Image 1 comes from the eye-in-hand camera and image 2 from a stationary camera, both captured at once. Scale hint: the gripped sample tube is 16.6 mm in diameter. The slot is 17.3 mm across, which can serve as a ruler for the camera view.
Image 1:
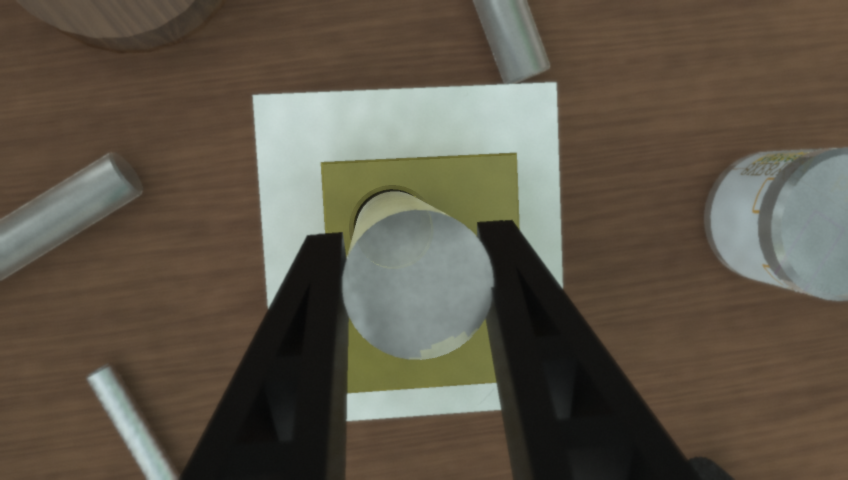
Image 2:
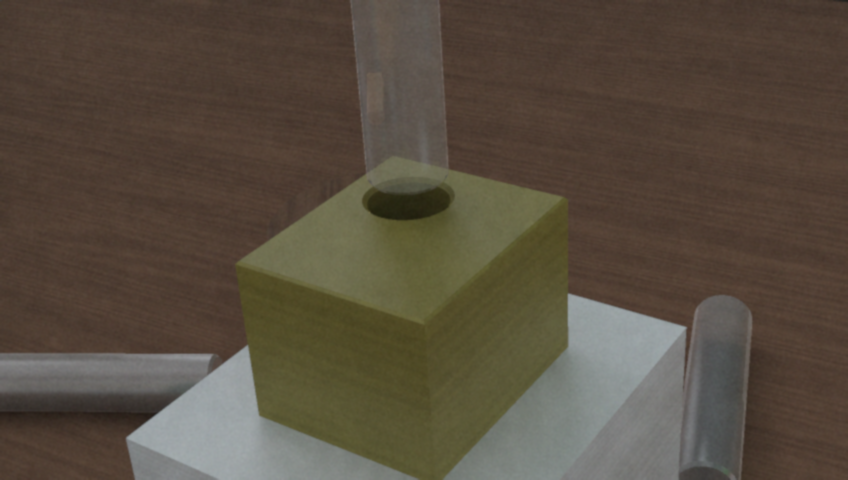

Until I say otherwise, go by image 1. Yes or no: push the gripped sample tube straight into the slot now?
Yes. It's lined up and straight, so guide it straight in.
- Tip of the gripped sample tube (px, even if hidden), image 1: [394, 229]
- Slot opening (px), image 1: [392, 228]
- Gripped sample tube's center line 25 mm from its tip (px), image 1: [399, 241]
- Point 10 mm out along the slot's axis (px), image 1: [393, 232]
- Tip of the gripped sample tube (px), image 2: [408, 177]
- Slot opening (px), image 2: [408, 197]
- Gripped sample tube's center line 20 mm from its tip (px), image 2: [401, 86]
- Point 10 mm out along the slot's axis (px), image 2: [405, 153]
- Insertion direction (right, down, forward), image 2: [0.06, 0.87, 0.49]
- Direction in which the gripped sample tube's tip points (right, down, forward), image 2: [0.06, 0.87, 0.49]
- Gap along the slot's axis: 4.6 mm
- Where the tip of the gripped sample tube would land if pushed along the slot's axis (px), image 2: [409, 198]
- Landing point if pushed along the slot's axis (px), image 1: [393, 228]
